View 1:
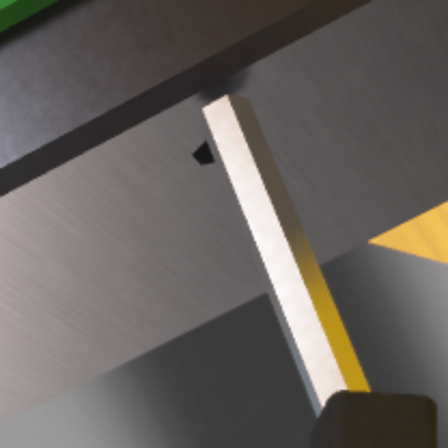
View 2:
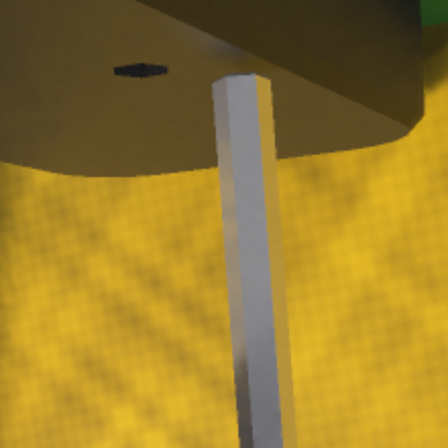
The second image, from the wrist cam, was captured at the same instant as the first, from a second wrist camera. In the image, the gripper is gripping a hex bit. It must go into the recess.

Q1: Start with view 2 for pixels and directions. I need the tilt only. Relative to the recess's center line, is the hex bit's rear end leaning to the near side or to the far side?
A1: near side
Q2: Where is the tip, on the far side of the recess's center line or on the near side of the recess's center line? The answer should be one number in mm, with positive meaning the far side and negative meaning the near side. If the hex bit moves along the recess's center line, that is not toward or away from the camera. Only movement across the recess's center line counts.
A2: -1
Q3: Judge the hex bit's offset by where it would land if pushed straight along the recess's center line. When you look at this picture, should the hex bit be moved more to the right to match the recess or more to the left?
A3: left
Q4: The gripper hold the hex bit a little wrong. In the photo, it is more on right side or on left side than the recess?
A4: Right side
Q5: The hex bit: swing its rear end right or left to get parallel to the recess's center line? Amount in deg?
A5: 2° left
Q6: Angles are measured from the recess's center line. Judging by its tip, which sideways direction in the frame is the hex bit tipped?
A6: Left
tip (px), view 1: (223, 109)
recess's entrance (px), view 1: (217, 149)
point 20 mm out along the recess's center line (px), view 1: (292, 326)
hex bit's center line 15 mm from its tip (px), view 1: (279, 246)
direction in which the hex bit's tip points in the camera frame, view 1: [-0.36, -0.88, 0.31]
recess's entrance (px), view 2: (141, 70)
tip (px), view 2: (241, 78)
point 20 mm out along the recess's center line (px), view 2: (152, 297)
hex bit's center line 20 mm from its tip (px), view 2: (258, 306)
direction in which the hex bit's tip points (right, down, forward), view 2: [-0.07, -1.00, -0.03]
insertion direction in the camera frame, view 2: [-0.05, -1.00, -0.06]
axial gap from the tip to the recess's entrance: 1 mm
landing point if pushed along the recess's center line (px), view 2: (240, 64)
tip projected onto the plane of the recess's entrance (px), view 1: (218, 98)
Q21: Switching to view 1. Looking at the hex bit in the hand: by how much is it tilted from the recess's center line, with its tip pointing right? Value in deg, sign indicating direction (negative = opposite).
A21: 1
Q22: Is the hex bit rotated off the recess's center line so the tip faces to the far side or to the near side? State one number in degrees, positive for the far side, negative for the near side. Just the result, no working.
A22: 2
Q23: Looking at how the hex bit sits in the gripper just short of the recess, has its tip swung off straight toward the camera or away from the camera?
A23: Its tip has swung 2° away from the camera.
